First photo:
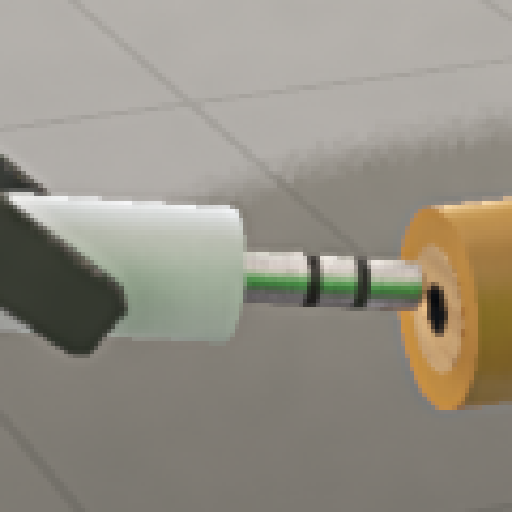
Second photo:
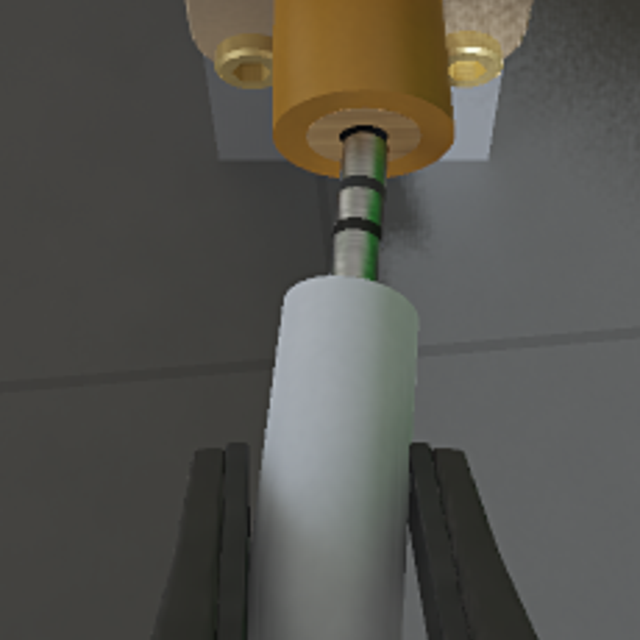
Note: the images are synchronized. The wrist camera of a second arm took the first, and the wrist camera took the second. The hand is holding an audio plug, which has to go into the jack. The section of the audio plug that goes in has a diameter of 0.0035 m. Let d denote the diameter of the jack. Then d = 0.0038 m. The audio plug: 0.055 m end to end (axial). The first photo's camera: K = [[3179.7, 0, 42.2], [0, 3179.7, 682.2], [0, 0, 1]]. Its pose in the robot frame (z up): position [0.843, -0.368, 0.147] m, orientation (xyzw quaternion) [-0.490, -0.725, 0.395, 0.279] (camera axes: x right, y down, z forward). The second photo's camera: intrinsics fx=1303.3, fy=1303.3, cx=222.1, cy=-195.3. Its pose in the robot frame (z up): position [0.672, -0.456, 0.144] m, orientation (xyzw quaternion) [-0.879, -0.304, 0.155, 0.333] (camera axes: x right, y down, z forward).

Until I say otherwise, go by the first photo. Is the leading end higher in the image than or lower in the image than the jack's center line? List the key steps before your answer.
Leading end at (420, 287), jack at (437, 309)
Gap along the axis ≈ 1.5 mm
Pushed straight in, it lands at (440, 285)
Its miss has a component of 23.4 px up in the image
Scale that way ≈ 14.37 px/mm
Offset = 23.4 / 14.37 = 1.6 mm
Final answer: Higher

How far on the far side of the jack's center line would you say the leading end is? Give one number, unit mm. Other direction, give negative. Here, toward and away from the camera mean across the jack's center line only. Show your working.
The first photo: leading end at (420, 287), jack at (437, 309)
The second photo: leading end at (366, 141), jack at (363, 136)
Let g be the gap along the axis, d the offset away from the first photo's camera, and s the offset downward in the first photo
s ≈ -1.6 mm
In the first photo it looks 1.0 mm out along the axis: 0.92 g + 0.38 d = 1.0
In the second photo it looks 0.2 mm across the axis (right is positive): -0.9 d + 0.43 s = 0.2
Solving: g = 1.5 mm, d = -1.0 mm
Final answer: -1.0

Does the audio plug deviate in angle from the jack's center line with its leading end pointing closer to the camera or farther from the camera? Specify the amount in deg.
3 degrees closer
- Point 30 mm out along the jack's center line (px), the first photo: (26, 357)
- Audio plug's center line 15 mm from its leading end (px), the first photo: (213, 274)
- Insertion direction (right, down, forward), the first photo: [0.96, -0.14, 0.25]
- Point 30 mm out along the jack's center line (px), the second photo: (383, 570)
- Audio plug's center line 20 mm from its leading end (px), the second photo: (342, 398)
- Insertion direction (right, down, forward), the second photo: [0.03, -0.73, 0.68]
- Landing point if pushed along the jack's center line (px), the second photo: (365, 124)

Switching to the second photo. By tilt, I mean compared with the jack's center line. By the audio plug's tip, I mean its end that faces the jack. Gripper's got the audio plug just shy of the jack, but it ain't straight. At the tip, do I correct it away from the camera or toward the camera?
Toward
